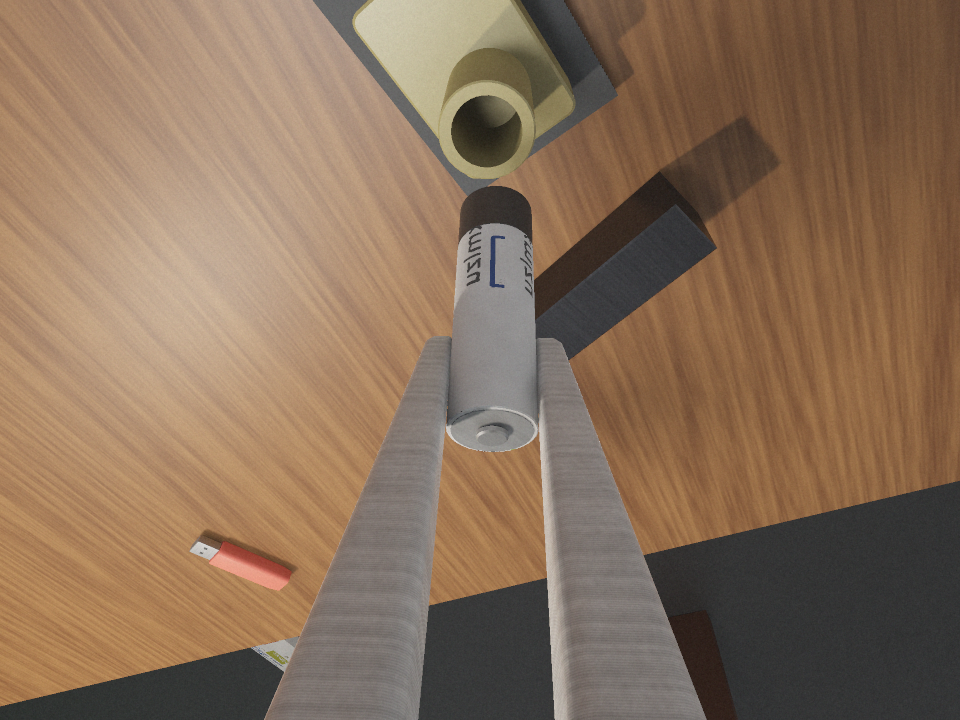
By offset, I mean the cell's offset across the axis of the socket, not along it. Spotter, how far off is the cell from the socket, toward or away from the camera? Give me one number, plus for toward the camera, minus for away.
-6.7 mm

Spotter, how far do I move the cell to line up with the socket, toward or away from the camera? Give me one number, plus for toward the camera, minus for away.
+6.7 mm

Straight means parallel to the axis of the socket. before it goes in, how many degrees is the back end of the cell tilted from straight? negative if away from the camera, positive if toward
-16°

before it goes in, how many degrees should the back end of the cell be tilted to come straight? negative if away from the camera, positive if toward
+16°

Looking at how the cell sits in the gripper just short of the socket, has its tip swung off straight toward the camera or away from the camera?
Its tip has swung 16° toward the camera.

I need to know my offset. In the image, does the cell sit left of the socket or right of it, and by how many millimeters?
Right of it, 2.6 mm

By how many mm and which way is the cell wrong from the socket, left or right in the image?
2.6 mm right

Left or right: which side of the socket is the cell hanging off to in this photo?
right
